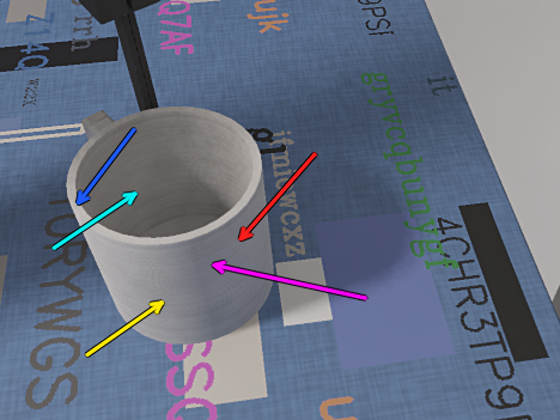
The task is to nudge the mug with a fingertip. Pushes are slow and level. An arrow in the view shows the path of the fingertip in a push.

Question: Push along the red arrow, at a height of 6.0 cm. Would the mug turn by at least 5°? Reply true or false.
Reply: true
